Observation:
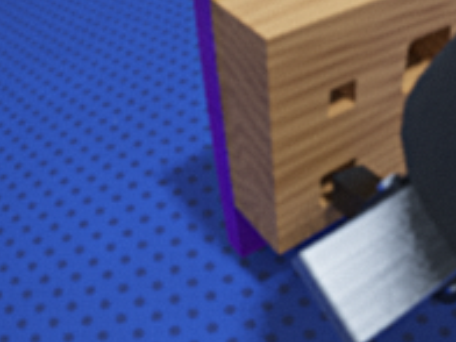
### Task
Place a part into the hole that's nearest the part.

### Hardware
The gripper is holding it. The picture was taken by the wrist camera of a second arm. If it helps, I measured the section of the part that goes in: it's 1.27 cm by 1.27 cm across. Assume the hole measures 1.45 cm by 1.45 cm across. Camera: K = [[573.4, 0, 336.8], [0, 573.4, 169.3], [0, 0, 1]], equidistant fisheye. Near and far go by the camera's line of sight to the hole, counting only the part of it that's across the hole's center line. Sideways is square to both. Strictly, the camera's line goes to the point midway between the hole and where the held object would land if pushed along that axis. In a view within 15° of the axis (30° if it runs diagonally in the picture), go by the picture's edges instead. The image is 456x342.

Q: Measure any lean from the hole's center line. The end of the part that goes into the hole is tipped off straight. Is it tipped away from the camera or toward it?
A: away

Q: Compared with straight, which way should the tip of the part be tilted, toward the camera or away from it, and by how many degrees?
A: Toward the camera, 9.9°

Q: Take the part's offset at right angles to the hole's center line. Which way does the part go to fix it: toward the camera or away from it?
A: Toward the camera, 2.2 mm.

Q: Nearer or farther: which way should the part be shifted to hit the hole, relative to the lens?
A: Nearer

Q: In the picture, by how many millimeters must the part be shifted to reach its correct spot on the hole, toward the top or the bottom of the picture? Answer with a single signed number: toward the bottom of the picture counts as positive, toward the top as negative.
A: +1.4 mm

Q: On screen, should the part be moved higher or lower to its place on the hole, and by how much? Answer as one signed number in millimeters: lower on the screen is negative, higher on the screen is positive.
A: -1.4 mm

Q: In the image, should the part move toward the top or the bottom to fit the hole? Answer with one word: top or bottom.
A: bottom
